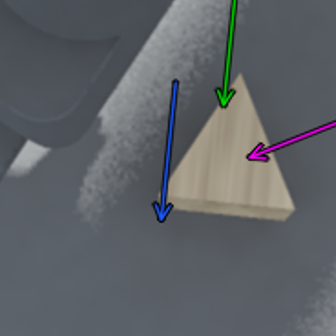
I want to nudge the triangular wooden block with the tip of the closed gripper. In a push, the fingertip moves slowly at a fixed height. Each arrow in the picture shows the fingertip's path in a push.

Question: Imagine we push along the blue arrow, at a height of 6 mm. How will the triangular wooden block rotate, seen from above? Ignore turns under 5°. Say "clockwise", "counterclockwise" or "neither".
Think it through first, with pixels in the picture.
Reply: The push goes from (175, 82) to (161, 219).
In the picture, it goes mostly down.
The center of mass is at (228, 166). Projected to the push's height, it's at (226, 170).
The push's line passes left of the center of mass.
Pushing down, left of the center of mass, turns it counterclockwise.
Answer: counterclockwise
